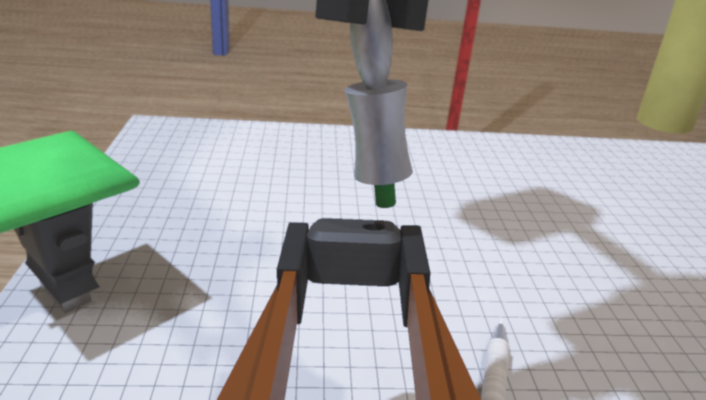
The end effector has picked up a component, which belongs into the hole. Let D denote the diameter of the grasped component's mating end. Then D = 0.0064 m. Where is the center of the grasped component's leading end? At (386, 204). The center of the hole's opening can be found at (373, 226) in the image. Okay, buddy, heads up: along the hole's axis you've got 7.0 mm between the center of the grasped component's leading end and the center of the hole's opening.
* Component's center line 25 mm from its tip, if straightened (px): (389, 123)
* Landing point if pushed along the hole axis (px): (385, 225)
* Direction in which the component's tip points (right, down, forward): [0.10, 0.91, 0.41]
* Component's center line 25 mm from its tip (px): (379, 126)
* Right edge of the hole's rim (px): (384, 226)
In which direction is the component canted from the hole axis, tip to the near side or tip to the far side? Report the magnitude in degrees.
8° to the far side
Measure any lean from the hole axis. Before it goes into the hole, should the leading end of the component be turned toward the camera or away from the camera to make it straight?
toward
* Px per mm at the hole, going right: 3.2
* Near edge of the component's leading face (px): (386, 208)
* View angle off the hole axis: 71°
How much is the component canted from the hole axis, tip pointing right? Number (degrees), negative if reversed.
7
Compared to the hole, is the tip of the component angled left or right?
Right.
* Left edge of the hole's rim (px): (363, 225)
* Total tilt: 11°
